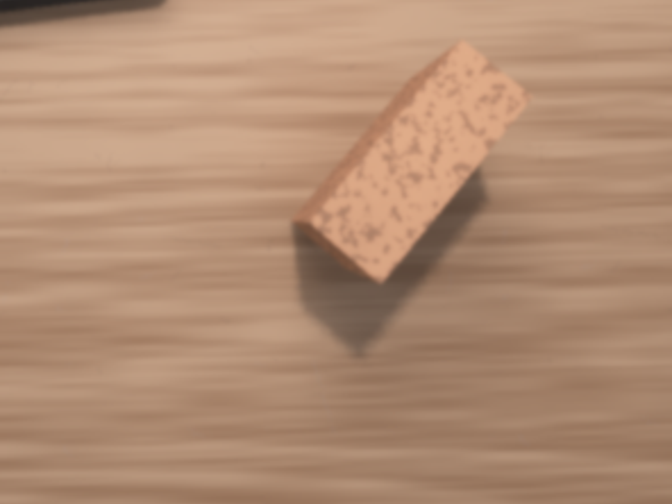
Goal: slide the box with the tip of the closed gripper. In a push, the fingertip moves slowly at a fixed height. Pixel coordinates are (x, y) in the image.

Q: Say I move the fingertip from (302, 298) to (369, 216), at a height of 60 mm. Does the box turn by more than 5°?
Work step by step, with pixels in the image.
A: In the image, it goes mostly up.
The center of mass is at (397, 166). Projected to the push's height, it's at (413, 161).
The push's line passes through the center of mass.
Pushing up, through the center of mass, slides it with almost no turn.
Answer: No
